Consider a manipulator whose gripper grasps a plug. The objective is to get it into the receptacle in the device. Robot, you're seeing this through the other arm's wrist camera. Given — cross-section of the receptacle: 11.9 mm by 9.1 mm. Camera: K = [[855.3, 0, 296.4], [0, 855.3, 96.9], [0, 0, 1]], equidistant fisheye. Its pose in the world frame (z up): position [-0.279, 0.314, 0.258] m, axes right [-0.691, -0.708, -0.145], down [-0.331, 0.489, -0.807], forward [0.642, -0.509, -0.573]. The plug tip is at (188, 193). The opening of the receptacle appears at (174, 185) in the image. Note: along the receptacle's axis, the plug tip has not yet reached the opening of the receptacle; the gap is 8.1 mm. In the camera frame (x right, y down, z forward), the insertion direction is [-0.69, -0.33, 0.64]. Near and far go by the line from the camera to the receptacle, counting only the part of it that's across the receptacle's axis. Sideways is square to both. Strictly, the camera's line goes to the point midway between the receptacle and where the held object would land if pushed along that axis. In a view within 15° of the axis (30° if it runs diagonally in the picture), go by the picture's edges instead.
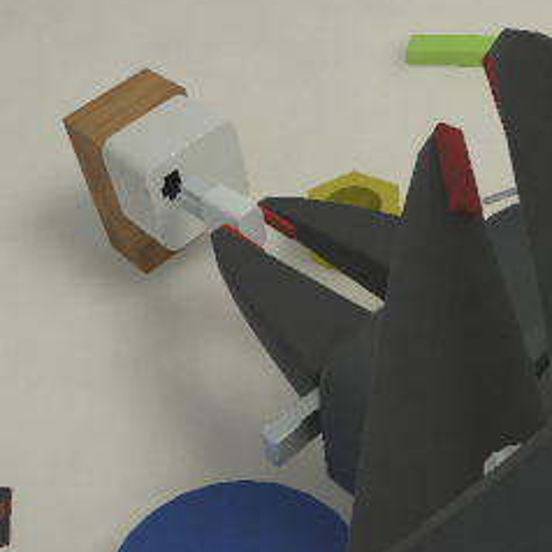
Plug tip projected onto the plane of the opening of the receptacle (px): (175, 184)
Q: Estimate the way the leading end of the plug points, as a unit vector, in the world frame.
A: [1.00, 0.02, -0.03]
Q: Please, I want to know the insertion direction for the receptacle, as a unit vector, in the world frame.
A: [1.00, 0.00, 0.00]
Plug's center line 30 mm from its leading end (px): (243, 226)
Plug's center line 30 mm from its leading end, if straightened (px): (242, 228)
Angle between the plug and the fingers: 2 degrees
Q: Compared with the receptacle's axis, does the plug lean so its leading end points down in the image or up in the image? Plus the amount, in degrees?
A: Down, 2 degrees
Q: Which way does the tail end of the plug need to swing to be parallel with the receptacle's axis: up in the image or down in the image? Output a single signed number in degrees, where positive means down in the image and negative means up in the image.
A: 2
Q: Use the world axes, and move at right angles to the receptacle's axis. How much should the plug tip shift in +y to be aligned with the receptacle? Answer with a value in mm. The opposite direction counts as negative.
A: 0.7
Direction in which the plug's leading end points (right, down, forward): [-0.70, -0.30, 0.65]
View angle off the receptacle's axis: 46 degrees
